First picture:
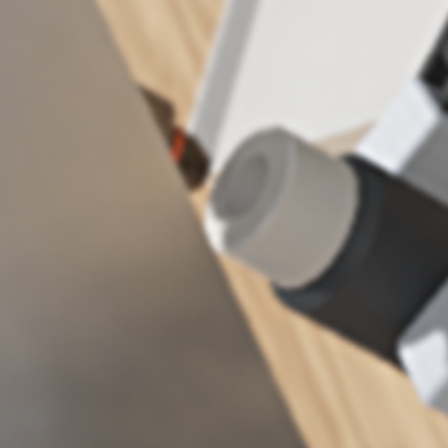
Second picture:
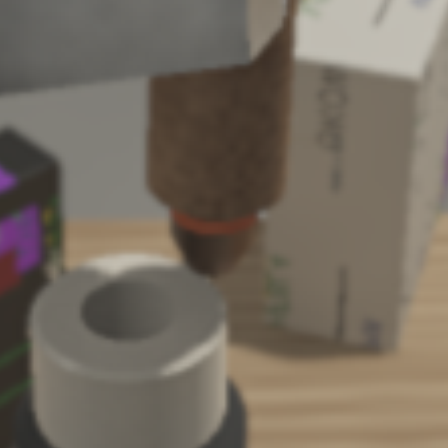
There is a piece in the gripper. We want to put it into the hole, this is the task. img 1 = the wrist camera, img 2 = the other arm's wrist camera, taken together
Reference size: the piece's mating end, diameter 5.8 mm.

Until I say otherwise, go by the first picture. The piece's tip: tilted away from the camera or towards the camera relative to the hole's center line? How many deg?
3° towards
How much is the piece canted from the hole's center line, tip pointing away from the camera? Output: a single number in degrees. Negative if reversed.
-3
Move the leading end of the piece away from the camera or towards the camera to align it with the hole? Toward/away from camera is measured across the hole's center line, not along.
Towards
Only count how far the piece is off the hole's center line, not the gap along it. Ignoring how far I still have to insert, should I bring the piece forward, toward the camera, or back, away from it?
I should bring it forward.
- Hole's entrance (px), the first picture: x=246, y=185
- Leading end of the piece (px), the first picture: x=202, y=175
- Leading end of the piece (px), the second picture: x=211, y=262
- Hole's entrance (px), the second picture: x=128, y=309
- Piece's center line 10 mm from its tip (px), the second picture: x=218, y=129
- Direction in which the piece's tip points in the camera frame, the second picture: [-0.04, 0.93, 0.36]
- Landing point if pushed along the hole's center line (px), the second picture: x=211, y=276
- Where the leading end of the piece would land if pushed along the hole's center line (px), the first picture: x=211, y=180
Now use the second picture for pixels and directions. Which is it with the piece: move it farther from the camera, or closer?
Move it closer to the camera, 3.4 mm.
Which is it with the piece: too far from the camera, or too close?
Too far from the camera, 3.4 mm.
